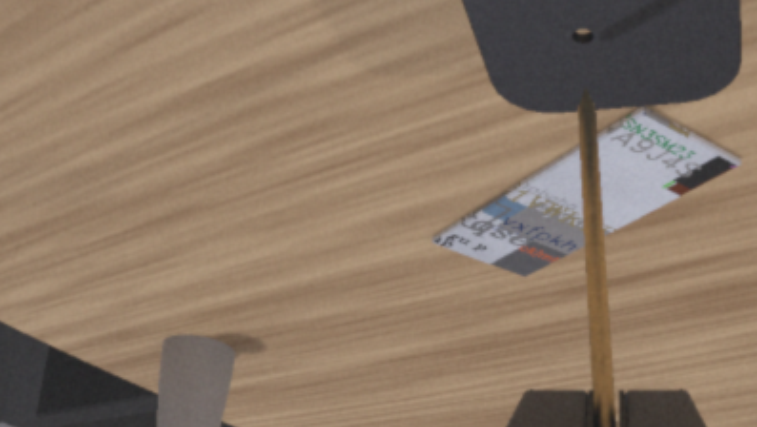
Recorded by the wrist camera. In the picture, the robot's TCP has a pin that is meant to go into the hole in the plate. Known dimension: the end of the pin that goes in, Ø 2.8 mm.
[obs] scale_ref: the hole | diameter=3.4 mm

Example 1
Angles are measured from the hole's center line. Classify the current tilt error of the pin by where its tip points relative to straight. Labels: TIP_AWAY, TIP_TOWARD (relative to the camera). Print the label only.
TIP_AWAY
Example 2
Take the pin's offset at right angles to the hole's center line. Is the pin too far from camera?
Yes
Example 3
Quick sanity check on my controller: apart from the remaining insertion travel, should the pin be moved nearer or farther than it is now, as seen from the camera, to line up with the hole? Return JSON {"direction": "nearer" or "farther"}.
{"direction": "nearer"}
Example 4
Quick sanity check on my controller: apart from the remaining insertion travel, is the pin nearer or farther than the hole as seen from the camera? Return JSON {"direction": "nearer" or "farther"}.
{"direction": "farther"}
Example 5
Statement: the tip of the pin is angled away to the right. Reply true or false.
false
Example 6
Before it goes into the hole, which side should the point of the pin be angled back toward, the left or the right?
It should be angled back toward the right.
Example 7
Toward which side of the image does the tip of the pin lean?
Left
